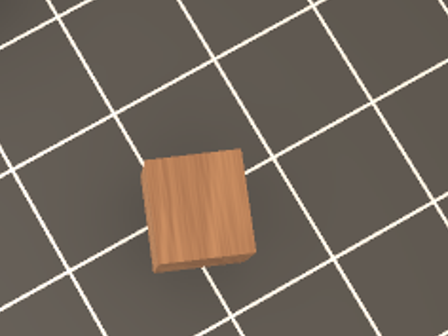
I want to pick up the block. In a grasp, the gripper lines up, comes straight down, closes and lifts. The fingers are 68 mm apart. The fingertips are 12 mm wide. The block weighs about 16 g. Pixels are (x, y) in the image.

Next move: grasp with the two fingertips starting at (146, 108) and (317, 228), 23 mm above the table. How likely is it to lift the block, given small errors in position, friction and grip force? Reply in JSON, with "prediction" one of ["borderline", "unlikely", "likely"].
{"prediction": "unlikely"}
